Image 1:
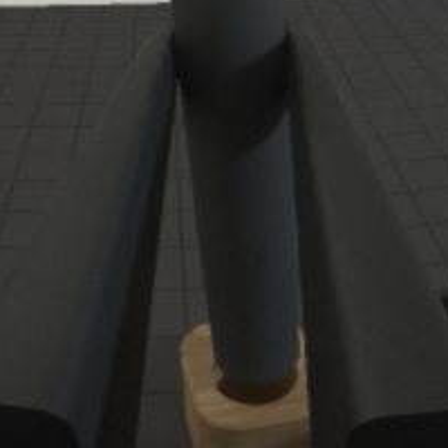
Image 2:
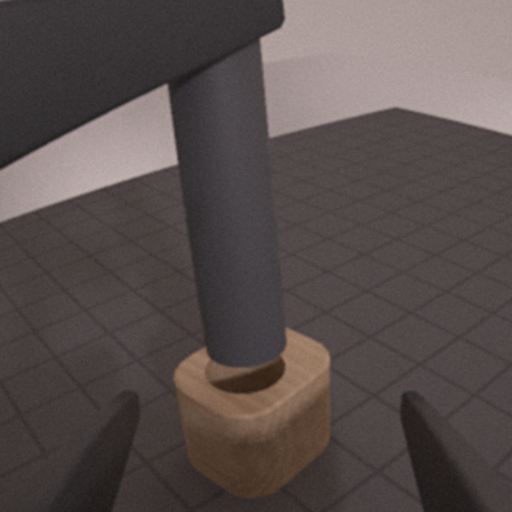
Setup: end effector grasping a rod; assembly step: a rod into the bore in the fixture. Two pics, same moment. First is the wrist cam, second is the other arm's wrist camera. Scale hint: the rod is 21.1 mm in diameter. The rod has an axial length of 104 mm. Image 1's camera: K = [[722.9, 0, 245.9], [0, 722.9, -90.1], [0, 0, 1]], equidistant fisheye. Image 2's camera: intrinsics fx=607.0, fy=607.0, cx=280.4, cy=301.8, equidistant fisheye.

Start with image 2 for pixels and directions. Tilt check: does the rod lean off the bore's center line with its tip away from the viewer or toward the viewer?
Toward
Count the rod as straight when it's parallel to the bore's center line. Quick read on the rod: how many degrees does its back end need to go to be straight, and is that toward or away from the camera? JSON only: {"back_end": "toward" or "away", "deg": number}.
{"back_end": "toward", "deg": 3}
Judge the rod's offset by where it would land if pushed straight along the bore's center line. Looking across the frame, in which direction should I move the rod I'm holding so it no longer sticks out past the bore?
To the left.
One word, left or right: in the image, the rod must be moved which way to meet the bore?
left
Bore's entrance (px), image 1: (254, 373)
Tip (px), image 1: (257, 352)
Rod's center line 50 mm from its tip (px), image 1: (243, 194)
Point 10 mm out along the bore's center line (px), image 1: (254, 348)
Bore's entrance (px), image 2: (245, 368)
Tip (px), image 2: (246, 344)
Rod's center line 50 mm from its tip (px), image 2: (223, 155)
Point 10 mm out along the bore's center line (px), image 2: (242, 337)
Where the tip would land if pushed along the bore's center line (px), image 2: (248, 368)
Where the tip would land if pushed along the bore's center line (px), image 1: (256, 371)
